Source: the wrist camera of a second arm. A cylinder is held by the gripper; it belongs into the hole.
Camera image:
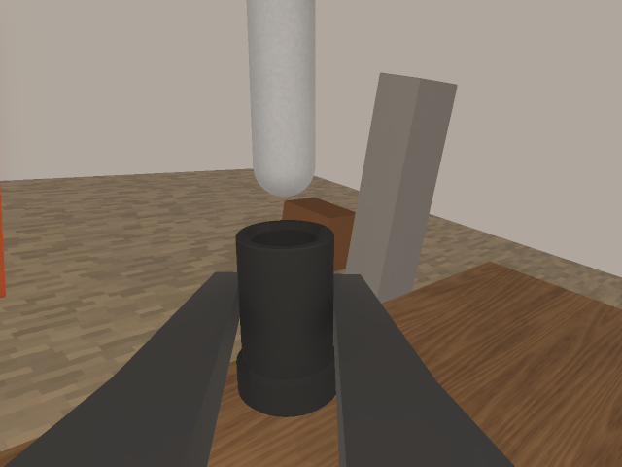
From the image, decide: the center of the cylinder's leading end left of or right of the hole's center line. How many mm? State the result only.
0 mm
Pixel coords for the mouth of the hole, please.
(285, 233)
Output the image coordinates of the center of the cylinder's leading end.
(284, 195)
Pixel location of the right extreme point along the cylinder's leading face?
(290, 195)
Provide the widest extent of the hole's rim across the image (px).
67
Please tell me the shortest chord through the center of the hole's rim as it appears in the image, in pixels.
20
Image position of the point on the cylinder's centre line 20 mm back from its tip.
(283, 106)
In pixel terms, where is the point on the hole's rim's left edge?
(251, 233)
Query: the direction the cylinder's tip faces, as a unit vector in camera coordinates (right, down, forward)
[0.00, 0.95, 0.30]
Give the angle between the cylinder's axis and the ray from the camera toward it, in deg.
77
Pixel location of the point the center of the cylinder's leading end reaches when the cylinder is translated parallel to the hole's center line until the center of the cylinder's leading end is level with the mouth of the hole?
(285, 233)
